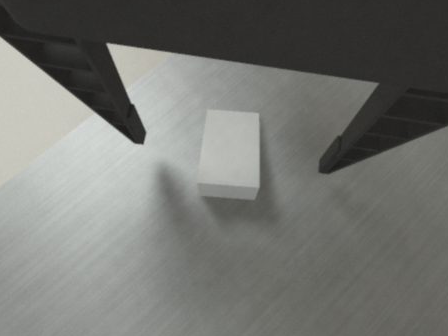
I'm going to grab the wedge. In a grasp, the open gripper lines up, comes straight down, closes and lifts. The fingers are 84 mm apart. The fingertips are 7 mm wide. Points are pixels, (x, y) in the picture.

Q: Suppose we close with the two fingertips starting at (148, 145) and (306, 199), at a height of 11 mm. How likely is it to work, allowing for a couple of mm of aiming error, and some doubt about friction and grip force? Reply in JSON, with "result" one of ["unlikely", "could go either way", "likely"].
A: {"result": "likely"}
